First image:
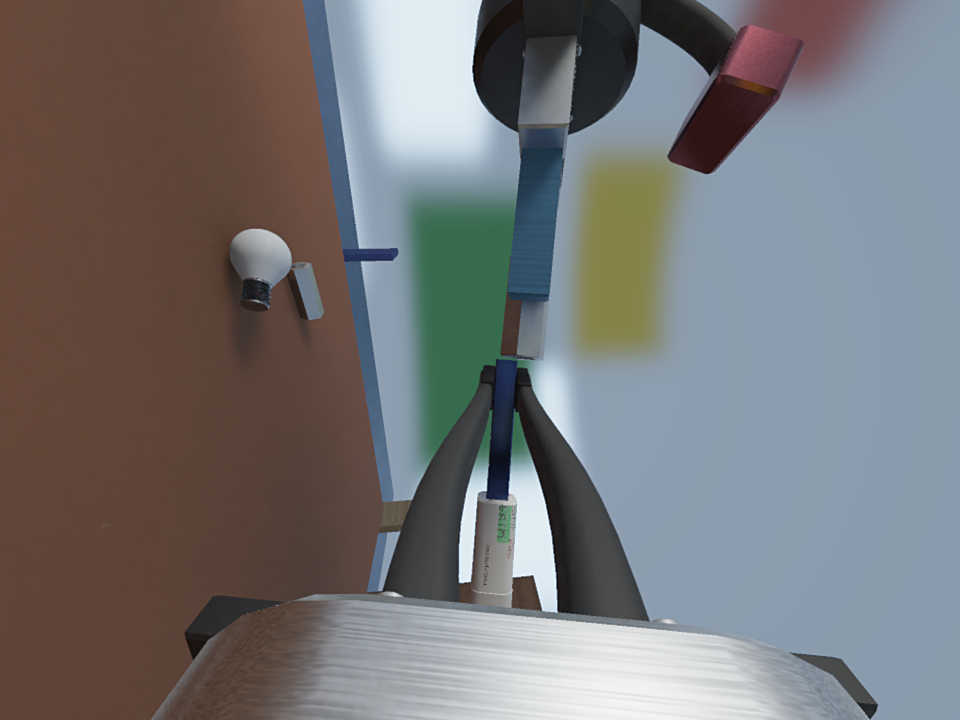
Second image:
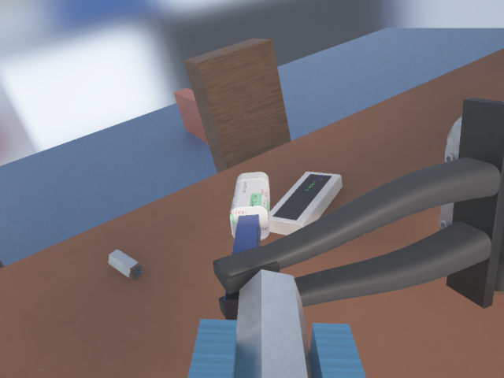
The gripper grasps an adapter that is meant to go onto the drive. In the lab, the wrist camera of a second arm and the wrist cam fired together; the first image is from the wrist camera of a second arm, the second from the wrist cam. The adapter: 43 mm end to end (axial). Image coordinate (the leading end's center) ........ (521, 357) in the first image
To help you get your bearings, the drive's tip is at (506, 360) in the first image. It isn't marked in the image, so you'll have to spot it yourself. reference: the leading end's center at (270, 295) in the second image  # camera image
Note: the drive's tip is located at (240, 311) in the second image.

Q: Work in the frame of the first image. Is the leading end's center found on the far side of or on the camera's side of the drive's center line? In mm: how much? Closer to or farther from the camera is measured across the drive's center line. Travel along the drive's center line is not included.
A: 9.5 mm to the camera's side

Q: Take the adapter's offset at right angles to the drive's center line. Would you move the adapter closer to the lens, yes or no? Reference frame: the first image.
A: No

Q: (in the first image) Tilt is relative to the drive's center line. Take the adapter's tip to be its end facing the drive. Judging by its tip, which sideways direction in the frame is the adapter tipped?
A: Left

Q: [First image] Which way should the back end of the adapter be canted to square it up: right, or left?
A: It should be canted left.

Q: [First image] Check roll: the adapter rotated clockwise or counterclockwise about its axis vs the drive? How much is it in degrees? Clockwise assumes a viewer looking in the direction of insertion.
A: 18 degrees clockwise
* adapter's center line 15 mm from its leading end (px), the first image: (525, 323)
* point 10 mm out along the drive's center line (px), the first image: (507, 339)
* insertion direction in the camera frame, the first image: [-0.08, 0.99, -0.11]
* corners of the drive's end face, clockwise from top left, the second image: (223, 300), (254, 298), (257, 323), (227, 324)
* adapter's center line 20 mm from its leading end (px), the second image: (272, 342)
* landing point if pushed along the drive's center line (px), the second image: (270, 293)
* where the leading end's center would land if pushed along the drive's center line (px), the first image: (521, 359)

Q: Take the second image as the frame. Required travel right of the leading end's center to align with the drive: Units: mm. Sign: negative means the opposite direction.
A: -9.0
